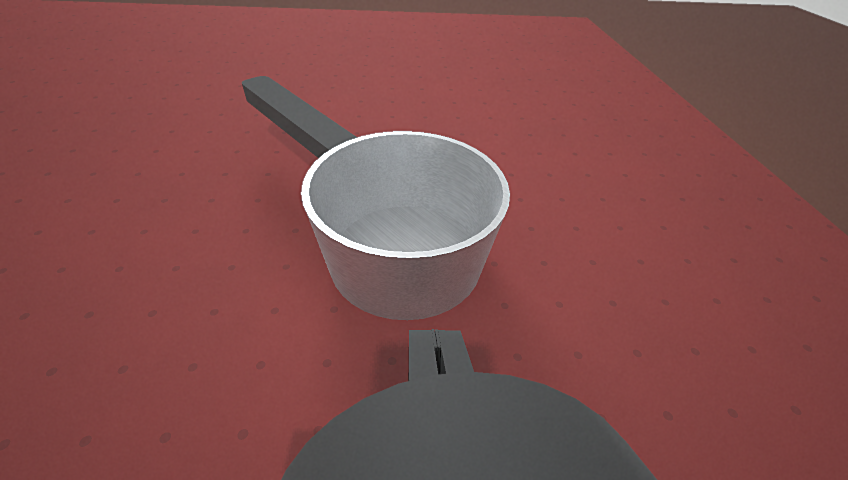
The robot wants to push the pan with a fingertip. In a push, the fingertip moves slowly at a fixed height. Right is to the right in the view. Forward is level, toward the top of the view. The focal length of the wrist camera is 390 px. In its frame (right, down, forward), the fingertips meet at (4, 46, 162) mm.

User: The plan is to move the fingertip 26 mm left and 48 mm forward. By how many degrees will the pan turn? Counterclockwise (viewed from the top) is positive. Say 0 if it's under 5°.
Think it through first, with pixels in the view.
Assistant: The push goes from (433, 351) to (380, 262).
In the view, it goes mostly up.
The center of mass is at (394, 219). Projected to the push's height, it's at (394, 202).
The push's line passes left of the center of mass.
Pushing up, left of the center of mass, turns it clockwise.
Answer: -7

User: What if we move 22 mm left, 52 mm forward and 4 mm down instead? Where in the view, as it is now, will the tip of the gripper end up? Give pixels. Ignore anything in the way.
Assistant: (388, 262)

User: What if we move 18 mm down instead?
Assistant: (431, 371)

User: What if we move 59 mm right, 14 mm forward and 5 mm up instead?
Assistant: (569, 319)
